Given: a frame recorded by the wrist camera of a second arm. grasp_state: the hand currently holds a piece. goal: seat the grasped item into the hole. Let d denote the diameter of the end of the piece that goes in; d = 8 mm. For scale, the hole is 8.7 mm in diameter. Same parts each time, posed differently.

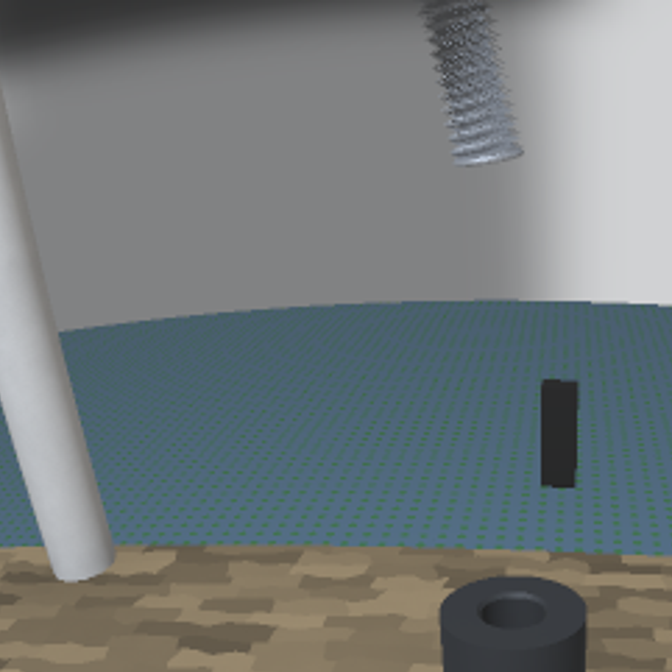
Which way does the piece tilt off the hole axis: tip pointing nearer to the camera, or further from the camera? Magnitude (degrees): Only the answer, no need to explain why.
further, 6°
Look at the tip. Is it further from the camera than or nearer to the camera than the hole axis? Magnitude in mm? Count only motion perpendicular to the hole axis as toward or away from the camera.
nearer, 1.1 mm
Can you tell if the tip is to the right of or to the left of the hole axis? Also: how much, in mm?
left, 0.8 mm

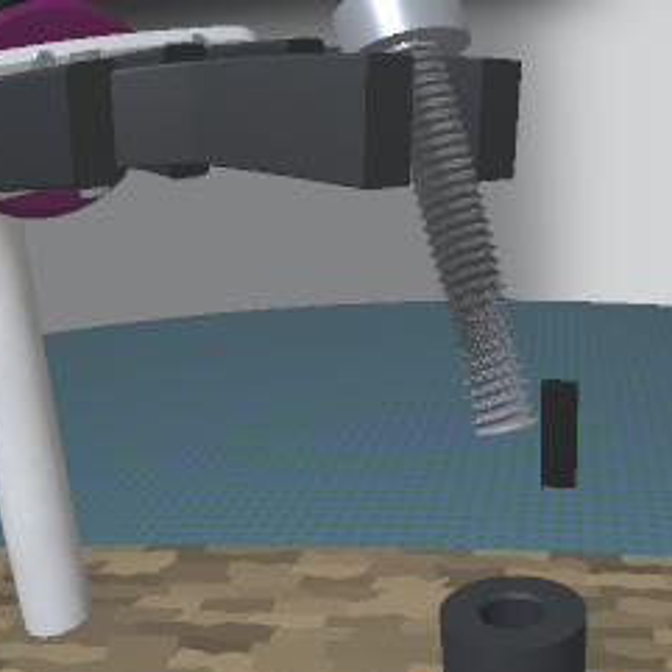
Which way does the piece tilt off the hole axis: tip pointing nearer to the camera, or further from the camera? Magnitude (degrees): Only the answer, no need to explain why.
nearer, 12°
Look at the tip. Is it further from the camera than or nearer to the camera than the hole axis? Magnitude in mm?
nearer, 0.1 mm
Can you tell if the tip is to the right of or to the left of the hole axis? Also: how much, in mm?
left, 0.1 mm

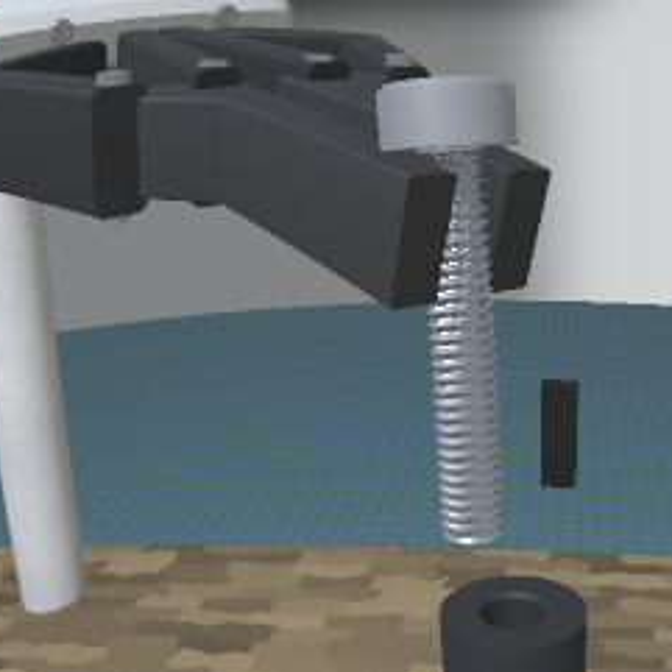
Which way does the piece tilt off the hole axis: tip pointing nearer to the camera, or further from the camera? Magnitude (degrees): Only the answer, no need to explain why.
0°
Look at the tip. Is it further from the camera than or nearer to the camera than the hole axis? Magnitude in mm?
further, 2.0 mm
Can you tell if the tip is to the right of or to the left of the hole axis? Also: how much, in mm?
left, 4.9 mm

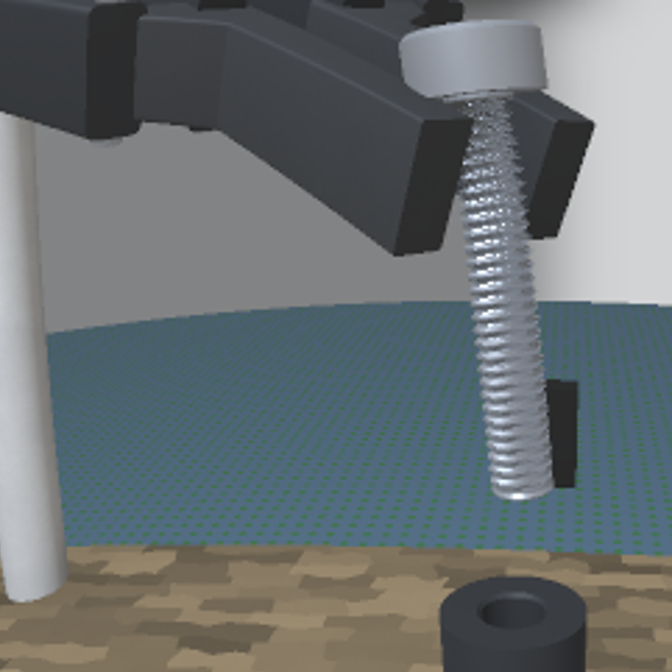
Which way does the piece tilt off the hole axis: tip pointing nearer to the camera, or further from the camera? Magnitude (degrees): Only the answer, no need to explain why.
further, 2°
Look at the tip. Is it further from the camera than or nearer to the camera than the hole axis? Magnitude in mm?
further, 1.9 mm
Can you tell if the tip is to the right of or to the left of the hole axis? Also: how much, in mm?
right, 1.6 mm

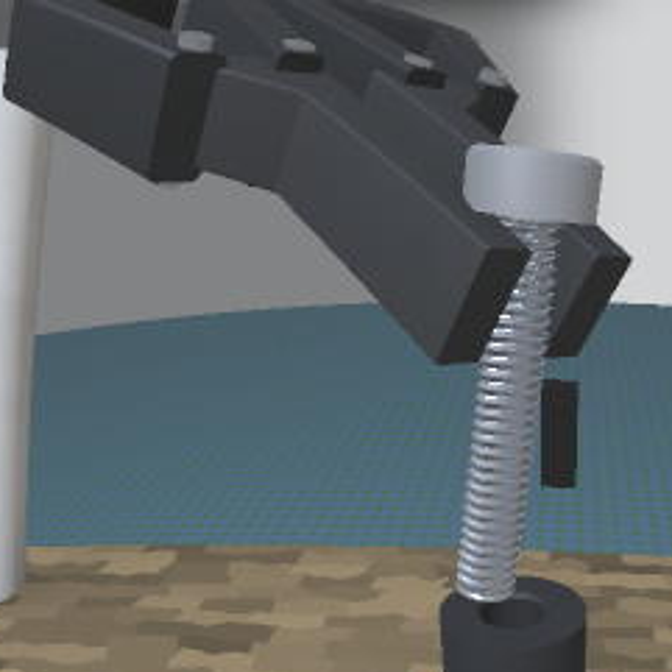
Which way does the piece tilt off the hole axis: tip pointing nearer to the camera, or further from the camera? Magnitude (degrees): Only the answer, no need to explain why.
nearer, 1°
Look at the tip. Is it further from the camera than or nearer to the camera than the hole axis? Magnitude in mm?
further, 1.3 mm
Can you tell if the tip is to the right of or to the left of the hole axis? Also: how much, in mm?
left, 3.7 mm

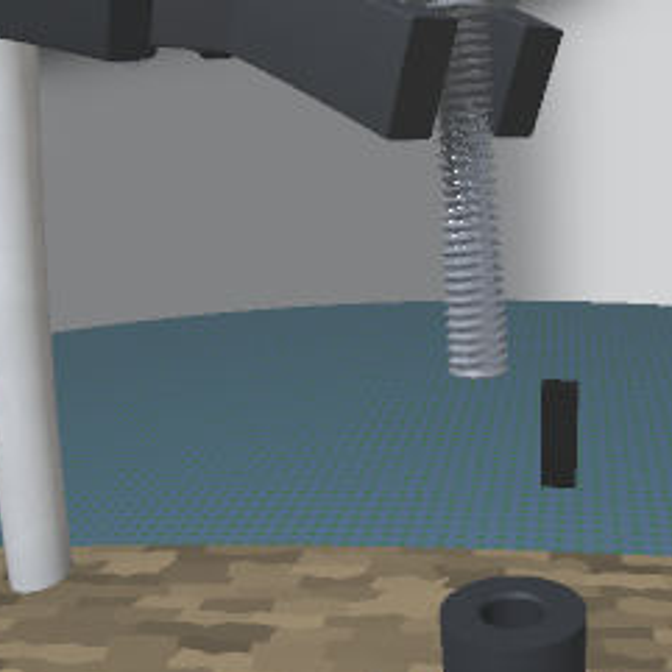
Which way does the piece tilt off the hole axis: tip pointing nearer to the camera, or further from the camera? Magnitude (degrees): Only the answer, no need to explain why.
0°
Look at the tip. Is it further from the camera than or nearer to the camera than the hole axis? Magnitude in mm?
further, 12.1 mm
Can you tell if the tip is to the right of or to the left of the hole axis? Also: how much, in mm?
left, 3.4 mm

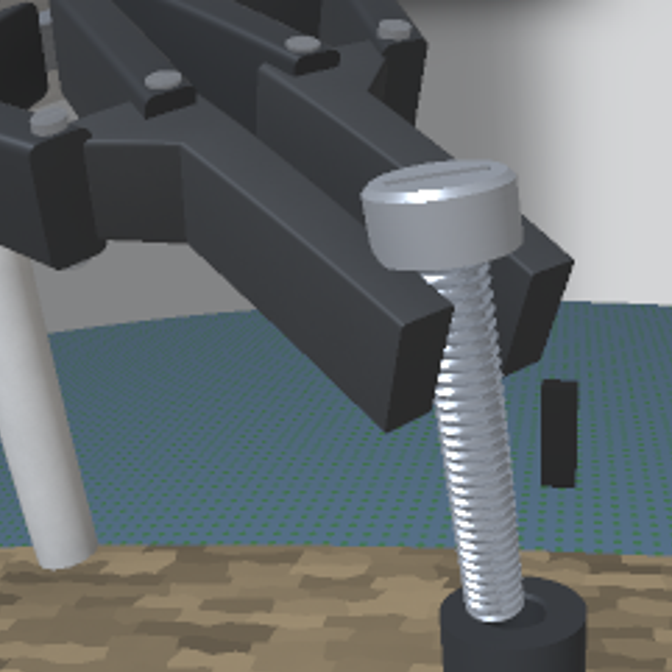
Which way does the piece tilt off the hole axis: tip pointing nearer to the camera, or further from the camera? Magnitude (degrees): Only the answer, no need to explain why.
further, 11°
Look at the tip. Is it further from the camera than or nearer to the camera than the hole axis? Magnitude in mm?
0.0 mm
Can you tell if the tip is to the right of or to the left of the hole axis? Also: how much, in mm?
left, 2.4 mm

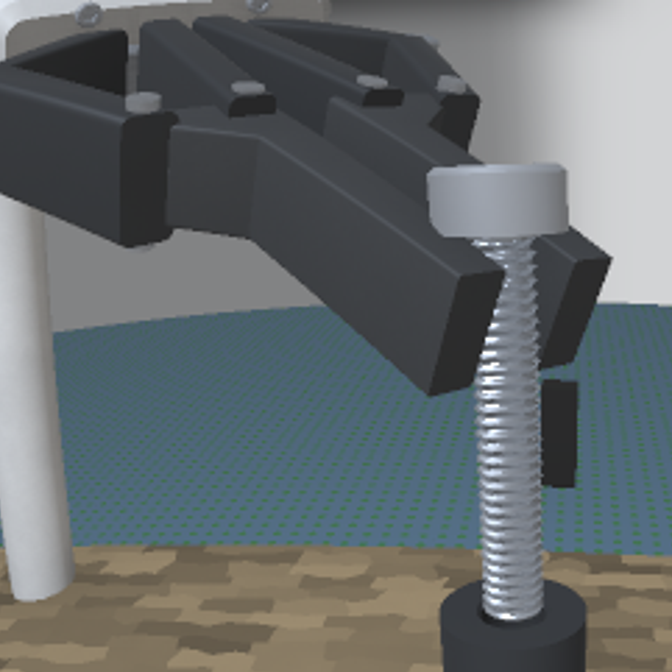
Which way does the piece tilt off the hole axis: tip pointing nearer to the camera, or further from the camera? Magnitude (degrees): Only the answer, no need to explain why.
0°
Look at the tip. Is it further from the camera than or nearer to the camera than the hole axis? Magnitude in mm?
0.0 mm
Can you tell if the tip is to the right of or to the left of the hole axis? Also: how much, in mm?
0.0 mm
